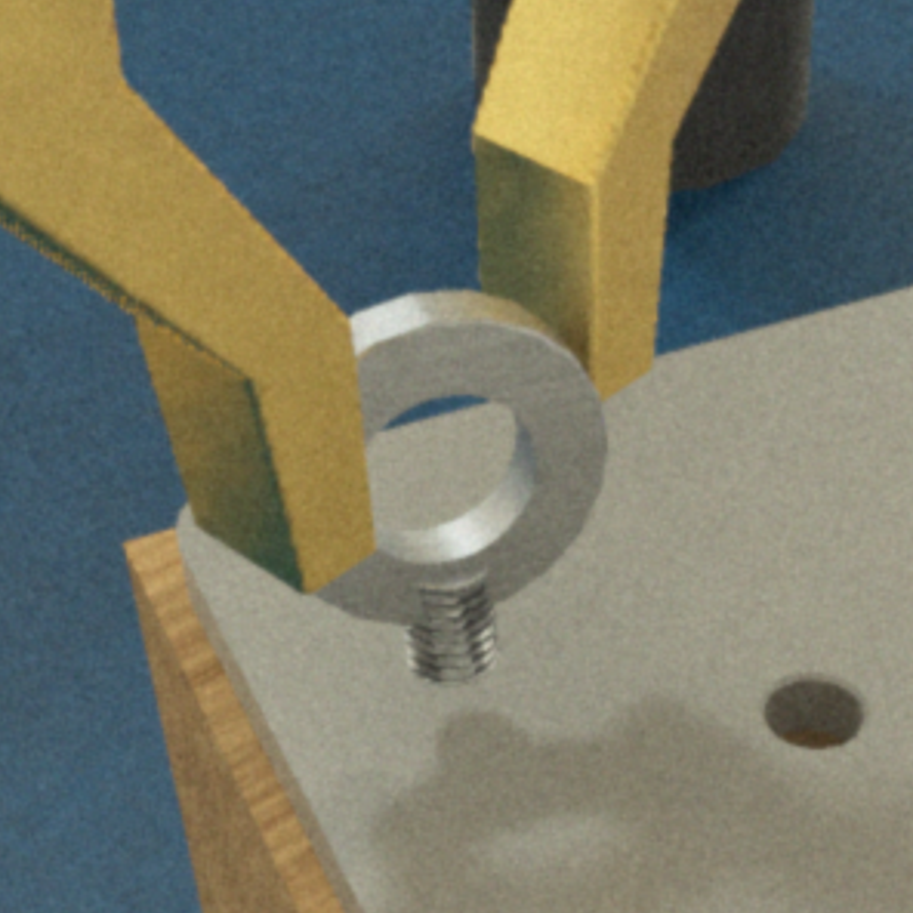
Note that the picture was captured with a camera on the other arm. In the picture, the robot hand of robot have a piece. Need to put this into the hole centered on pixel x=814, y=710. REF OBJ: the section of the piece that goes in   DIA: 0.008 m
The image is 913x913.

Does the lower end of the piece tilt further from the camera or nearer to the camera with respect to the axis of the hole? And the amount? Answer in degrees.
4 degrees nearer
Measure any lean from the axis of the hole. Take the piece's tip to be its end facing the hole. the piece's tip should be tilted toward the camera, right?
no
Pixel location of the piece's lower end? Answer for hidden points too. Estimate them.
(452, 659)
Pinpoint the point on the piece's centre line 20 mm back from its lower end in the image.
(435, 458)
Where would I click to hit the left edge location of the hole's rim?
(764, 709)
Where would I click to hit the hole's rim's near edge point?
(817, 745)
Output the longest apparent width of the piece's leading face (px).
91
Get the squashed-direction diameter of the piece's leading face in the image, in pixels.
56
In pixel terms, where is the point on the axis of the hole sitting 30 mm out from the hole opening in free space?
(841, 424)
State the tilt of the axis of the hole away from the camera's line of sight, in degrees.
47
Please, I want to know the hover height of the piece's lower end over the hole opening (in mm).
6
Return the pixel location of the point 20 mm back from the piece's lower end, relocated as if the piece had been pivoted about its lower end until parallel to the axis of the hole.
(438, 468)
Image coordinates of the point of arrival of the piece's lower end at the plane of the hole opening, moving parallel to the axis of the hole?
(456, 710)
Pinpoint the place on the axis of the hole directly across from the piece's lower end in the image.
(819, 658)
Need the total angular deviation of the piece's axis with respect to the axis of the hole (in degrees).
4
